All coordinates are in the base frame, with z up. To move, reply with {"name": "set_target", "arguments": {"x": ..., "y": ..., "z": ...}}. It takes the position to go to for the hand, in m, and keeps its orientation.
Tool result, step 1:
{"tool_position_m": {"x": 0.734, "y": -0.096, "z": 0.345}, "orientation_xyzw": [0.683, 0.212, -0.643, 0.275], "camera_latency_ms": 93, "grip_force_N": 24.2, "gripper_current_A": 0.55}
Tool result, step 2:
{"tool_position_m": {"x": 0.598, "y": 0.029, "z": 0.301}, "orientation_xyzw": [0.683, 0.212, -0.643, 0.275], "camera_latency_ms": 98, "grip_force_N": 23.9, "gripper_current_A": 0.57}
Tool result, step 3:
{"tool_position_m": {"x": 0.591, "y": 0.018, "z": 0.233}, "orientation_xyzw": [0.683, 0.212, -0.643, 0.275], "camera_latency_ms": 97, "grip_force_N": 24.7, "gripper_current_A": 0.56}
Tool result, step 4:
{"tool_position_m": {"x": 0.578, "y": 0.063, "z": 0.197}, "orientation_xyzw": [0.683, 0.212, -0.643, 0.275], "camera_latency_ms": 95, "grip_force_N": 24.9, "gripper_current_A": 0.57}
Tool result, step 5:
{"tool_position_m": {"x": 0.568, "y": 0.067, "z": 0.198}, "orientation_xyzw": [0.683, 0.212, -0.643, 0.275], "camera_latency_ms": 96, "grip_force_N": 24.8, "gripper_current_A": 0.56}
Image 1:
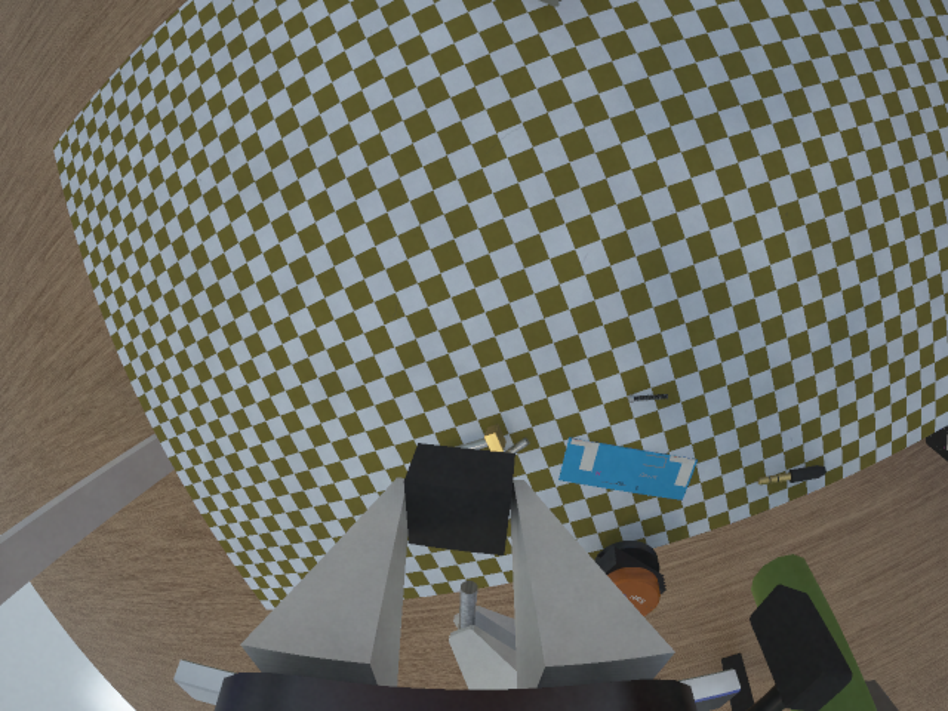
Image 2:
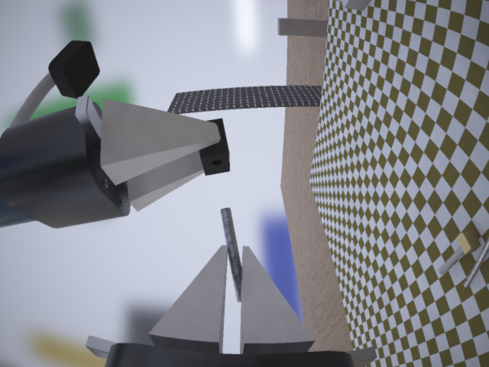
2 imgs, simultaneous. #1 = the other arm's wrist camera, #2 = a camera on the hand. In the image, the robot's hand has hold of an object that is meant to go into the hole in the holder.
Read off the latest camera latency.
96 ms
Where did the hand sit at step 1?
{"x": 0.734, "y": -0.096, "z": 0.345}
